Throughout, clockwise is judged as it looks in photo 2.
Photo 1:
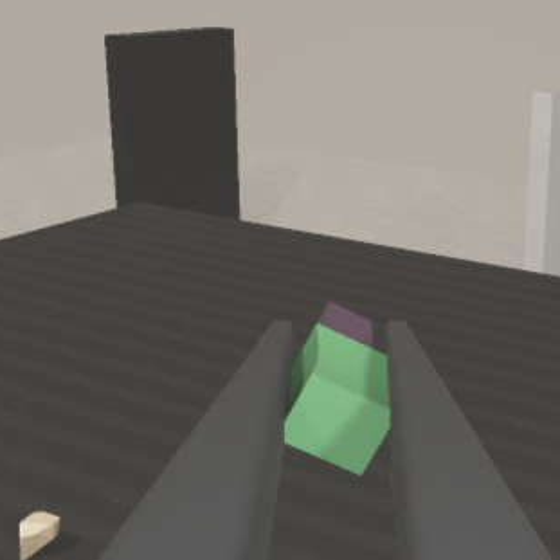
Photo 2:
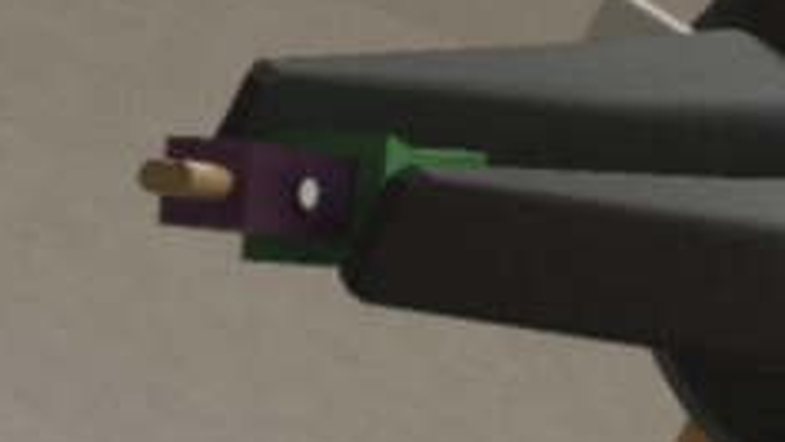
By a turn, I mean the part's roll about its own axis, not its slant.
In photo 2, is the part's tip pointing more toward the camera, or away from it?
toward
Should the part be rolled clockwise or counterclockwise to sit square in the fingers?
clockwise
